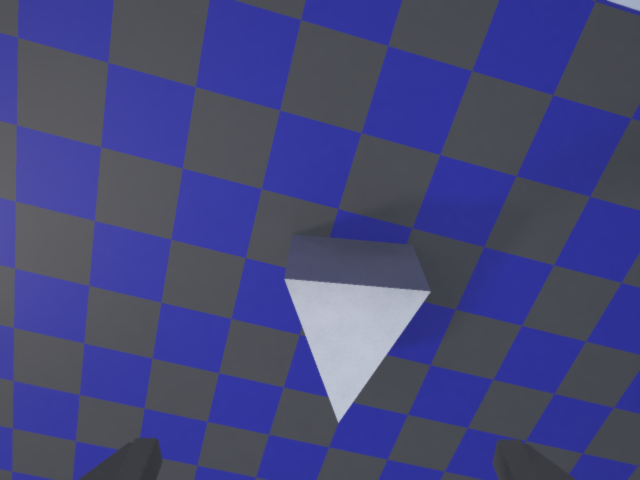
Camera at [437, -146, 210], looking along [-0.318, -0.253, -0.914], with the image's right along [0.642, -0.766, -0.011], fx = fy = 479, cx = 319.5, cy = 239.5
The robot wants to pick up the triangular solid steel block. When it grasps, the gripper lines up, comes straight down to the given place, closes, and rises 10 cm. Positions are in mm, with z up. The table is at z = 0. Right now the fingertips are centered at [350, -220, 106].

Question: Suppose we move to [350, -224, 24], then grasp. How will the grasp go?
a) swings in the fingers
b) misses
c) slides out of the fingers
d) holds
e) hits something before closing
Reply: d

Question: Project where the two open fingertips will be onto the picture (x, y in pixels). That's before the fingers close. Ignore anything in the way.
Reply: [226, 309] and [442, 309]

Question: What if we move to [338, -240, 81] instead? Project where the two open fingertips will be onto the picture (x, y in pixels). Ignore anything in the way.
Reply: [212, 439] and [484, 440]

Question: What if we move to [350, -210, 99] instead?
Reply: [140, 414] and [463, 415]
